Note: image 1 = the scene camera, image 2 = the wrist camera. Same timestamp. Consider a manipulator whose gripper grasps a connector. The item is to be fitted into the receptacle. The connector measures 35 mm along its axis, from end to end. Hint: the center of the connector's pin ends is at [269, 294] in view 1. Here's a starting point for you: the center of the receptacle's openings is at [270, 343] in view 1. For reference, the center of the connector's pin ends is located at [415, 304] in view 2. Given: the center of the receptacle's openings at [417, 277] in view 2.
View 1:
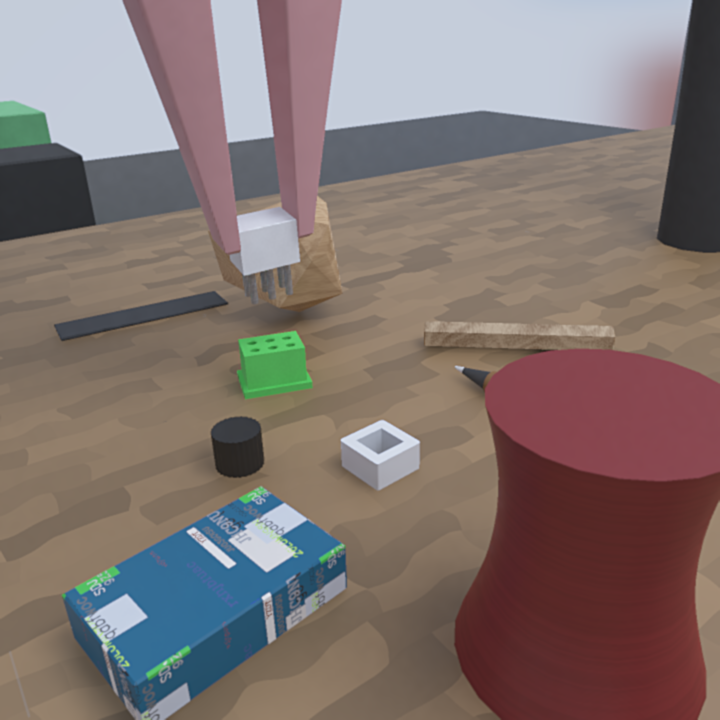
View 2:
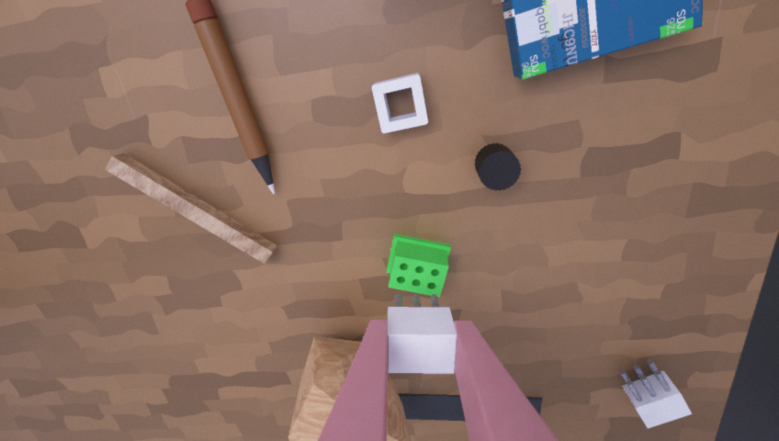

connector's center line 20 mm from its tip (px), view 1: [263, 252]
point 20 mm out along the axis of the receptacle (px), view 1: [267, 302]
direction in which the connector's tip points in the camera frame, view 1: [0.03, 0.83, 0.55]
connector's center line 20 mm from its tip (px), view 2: [418, 330]
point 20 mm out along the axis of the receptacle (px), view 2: [417, 300]
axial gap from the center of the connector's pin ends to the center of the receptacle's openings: 23.7 mm
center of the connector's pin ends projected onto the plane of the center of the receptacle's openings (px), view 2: [415, 276]
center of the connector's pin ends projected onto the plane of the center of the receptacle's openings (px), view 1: [273, 343]
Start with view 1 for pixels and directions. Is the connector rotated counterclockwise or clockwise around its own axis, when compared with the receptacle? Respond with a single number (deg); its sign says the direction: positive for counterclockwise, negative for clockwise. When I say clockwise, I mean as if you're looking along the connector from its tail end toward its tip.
10
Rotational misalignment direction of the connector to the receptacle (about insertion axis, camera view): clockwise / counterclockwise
counterclockwise
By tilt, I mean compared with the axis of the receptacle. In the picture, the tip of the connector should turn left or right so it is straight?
left
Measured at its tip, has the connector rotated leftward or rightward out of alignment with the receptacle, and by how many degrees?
Rightward, 2°
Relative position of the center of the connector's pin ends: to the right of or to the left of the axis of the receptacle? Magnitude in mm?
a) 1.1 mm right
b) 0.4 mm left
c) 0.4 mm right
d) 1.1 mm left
a
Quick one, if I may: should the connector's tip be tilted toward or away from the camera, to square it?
Toward
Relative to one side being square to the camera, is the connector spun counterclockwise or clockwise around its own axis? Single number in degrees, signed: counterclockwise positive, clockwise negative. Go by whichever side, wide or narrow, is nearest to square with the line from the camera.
18
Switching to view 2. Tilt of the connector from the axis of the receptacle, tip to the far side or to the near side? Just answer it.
far side
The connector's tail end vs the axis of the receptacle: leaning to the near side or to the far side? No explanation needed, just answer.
near side
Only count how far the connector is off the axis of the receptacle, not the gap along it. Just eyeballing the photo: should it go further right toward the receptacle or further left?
It should go further right.
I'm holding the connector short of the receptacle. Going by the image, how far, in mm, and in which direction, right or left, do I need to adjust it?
1.0 mm, right
